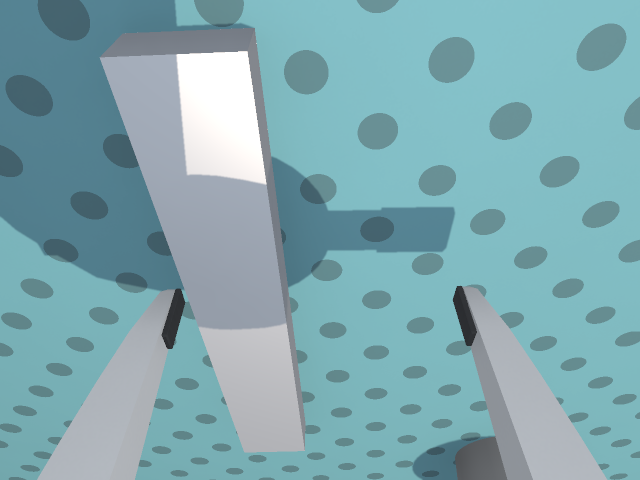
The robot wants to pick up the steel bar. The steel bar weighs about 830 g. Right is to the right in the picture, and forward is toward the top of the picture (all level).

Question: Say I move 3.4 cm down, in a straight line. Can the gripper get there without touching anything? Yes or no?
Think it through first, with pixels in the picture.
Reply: Path of the gripper's tip: (319, 293) to (318, 220)
Height above the table: 2.6 cm to -0.8 cm
After 1.0 cm, a finger hits the steel bar at (188, 276).
Answer: No
